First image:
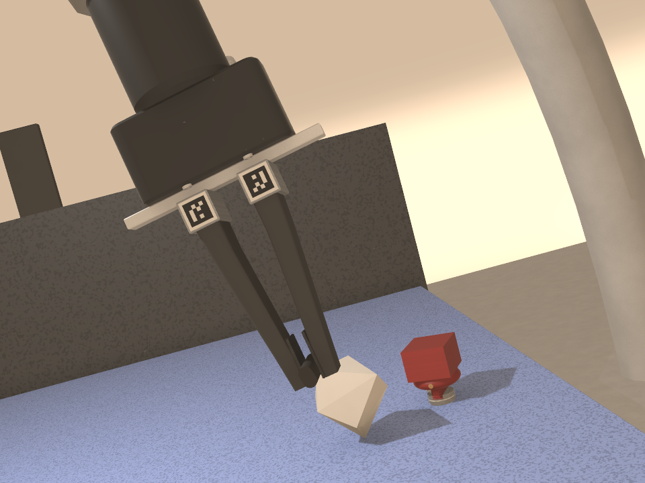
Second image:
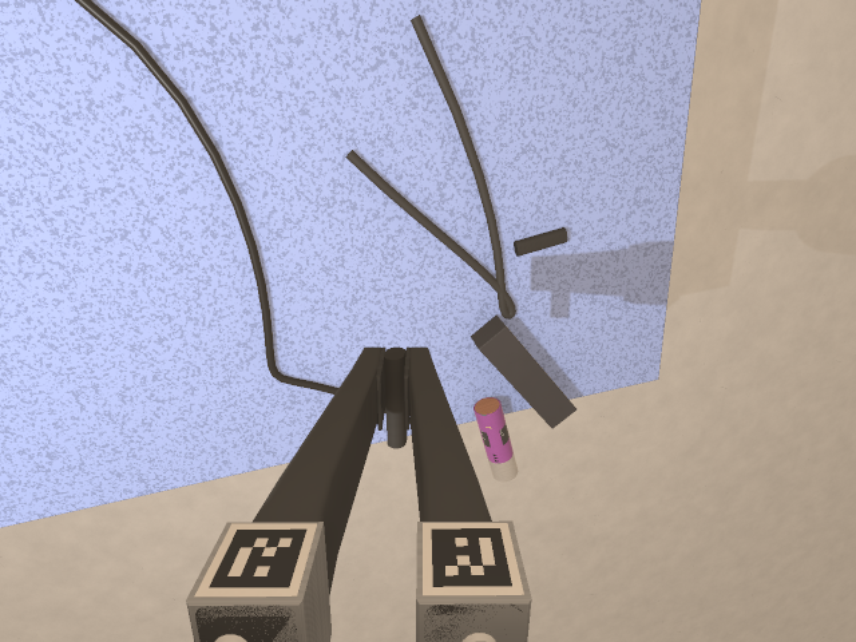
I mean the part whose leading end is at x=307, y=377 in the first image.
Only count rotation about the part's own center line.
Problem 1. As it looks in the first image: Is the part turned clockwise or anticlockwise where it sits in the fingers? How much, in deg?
Anticlockwise, 8 degrees
